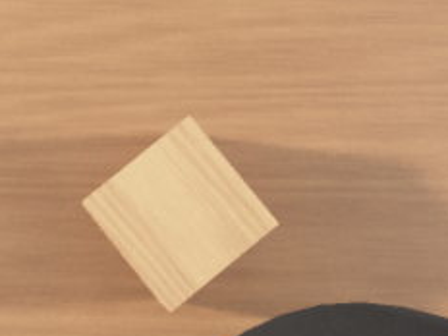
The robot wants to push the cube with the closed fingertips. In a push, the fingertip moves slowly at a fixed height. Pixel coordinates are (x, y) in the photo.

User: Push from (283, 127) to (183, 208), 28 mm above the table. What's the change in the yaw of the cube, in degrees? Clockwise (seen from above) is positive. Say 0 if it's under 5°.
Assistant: 0
